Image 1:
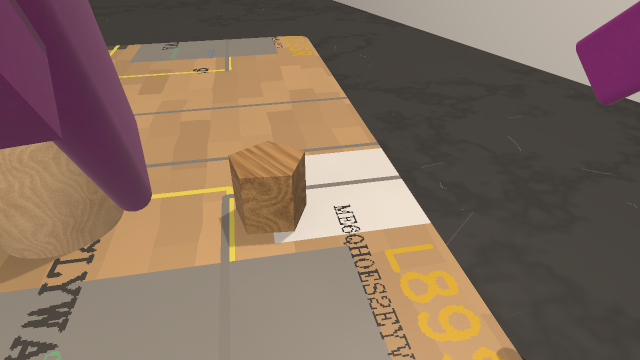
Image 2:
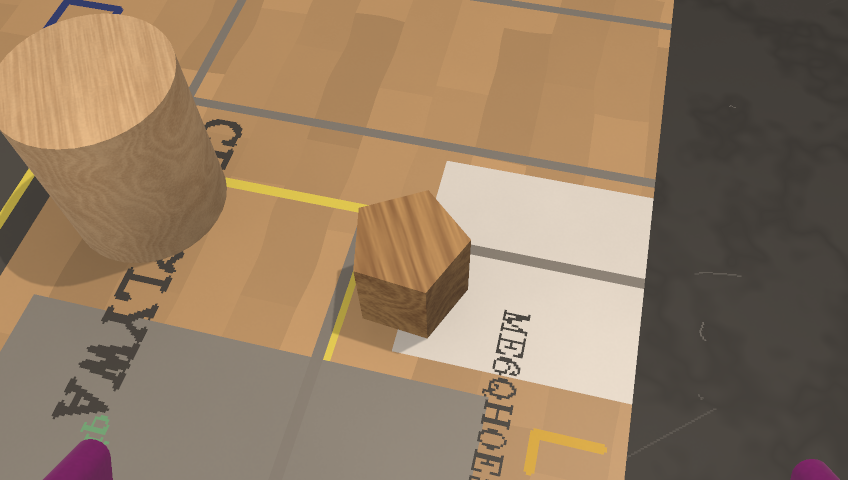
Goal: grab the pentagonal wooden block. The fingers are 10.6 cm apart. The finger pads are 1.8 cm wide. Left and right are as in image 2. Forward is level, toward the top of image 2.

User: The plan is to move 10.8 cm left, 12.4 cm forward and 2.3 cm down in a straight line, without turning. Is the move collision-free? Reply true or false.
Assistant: true
